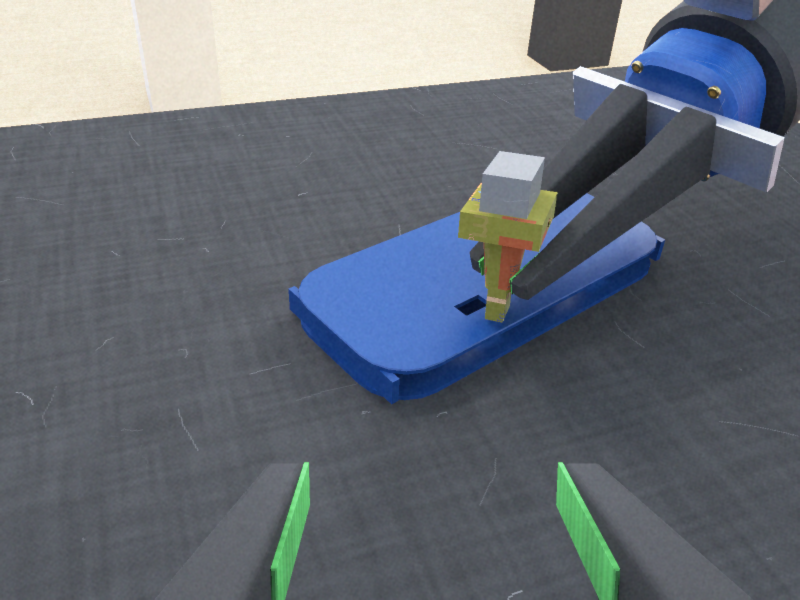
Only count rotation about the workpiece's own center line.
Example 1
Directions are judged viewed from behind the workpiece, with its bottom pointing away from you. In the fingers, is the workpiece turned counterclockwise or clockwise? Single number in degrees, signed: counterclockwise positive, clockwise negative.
29
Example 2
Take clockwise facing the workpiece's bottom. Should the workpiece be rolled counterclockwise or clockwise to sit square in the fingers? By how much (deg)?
29 degrees counterclockwise
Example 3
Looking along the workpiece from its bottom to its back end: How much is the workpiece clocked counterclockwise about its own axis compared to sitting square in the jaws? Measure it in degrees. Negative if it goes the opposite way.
-29
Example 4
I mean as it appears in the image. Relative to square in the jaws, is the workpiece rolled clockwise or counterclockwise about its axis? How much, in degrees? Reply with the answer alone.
29 degrees counterclockwise
